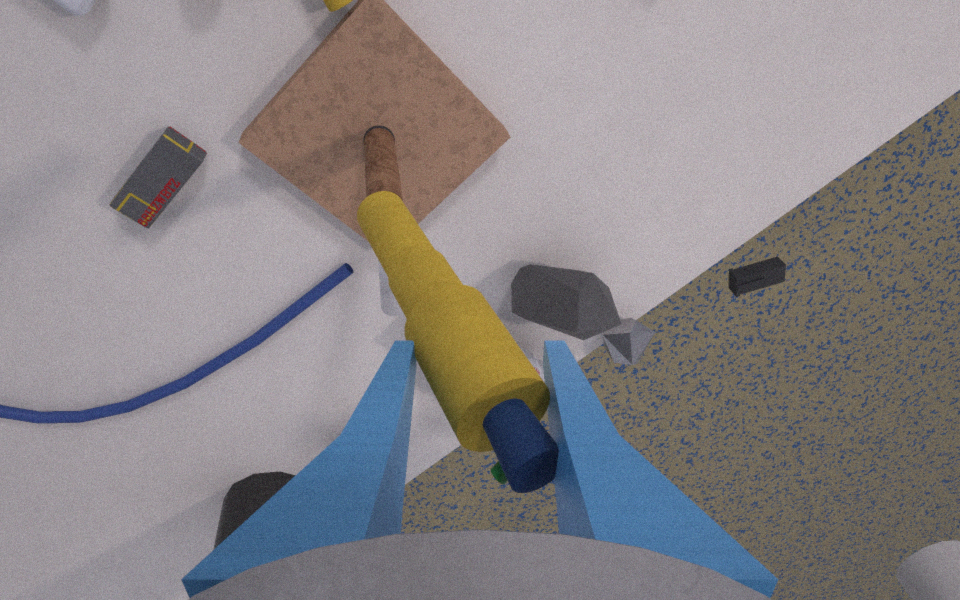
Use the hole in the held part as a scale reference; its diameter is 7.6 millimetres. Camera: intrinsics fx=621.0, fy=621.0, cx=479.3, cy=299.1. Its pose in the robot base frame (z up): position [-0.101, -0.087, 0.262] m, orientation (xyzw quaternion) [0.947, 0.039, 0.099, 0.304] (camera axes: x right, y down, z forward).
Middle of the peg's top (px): (394, 305)
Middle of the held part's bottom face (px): (380, 212)
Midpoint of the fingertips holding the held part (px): (479, 350)
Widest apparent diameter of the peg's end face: 27 px
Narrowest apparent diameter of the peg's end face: 21 px
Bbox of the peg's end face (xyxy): [380, 294, 407, 316]
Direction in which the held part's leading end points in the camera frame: [-0.42, -0.60, 0.69]
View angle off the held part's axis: 35°
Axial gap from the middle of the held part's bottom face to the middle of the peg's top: 5.8 mm
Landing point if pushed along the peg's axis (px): (379, 200)

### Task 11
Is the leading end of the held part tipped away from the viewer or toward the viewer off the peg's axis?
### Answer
Toward

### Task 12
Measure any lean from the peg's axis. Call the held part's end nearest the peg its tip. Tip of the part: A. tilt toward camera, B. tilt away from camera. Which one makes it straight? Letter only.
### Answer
B

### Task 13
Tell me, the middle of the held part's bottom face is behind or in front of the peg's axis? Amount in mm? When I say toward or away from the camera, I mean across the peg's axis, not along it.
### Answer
In front, 31.0 mm

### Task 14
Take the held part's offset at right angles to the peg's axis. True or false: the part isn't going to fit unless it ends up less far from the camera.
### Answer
False

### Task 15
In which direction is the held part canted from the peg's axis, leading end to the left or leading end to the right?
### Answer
Left

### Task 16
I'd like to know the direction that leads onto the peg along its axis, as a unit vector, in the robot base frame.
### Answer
[0.00, 0.00, -1.00]

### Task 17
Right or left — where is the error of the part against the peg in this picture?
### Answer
Left

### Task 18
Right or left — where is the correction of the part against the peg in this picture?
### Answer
Right

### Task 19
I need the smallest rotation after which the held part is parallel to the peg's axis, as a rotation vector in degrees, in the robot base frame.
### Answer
[-2, -16, 0]

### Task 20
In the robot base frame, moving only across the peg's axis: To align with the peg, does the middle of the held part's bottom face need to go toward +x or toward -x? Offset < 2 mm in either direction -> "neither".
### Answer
+x

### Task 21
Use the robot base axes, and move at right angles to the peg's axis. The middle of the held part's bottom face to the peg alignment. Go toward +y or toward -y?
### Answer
-y

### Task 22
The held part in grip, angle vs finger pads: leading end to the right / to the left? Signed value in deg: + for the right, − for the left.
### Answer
-25
